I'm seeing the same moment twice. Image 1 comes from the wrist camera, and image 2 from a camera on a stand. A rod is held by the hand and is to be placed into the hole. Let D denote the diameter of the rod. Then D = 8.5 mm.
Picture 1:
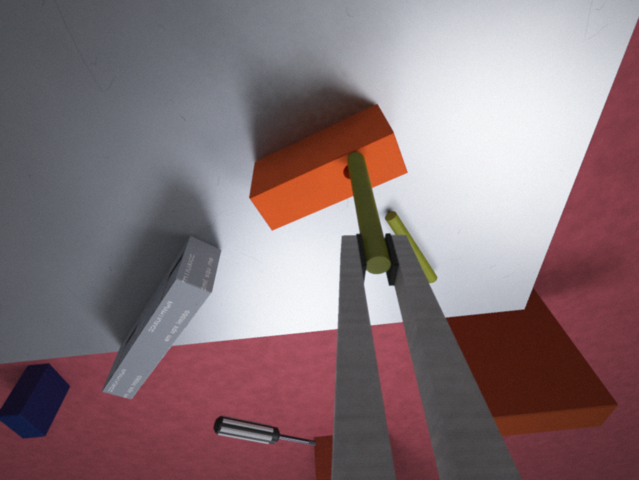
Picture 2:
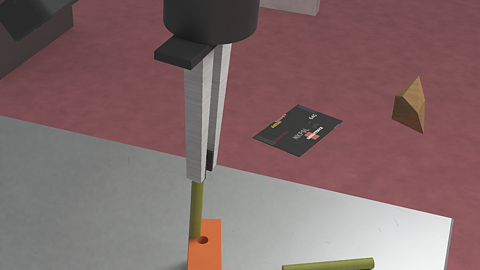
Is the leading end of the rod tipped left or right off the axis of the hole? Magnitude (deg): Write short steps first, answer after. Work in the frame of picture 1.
Leading end at (356, 160)
50 mm back along its center line: (369, 225)
If it were straight, that would be at (375, 219)
The difference has a component of 7.1 px left
At about 2.7 px/mm, that's 7.1 / 2.7 = 2.6 mm
Its rear end leans asin(2.6 / 50) = 3° that way, so its leading end points right
=> right, 3°
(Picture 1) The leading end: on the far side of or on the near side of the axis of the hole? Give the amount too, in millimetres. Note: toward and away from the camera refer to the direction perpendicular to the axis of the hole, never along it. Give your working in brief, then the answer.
Picture 1: leading end at (356, 160), hole at (352, 171)
Picture 2: leading end at (194, 234), hole at (202, 239)
Let g be the gap along the axis, d the offset away from picture 1's camera, and s the offset to the right in picture 1
s ≈ 3.5 mm
In picture 1 it looks -4.6 mm out along the axis: 0.48 g + 0.88 d - 0.02 s = -4.6
In picture 2 it looks 3.7 mm out along the axis: 0.77 g - 0.07 d + 0.64 s = 3.7
Solving: g = 1.4 mm, d = -5.9 mm
=> near side, 5.9 mm
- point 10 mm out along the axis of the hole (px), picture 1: (354, 181)
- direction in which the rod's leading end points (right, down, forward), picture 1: [-0.02, -0.66, 0.75]
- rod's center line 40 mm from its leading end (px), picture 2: (197, 192)
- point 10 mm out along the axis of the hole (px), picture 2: (202, 229)
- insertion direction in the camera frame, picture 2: [-0.04, 0.85, 0.53]
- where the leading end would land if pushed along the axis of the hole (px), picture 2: (194, 236)
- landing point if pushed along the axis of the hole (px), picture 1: (355, 158)
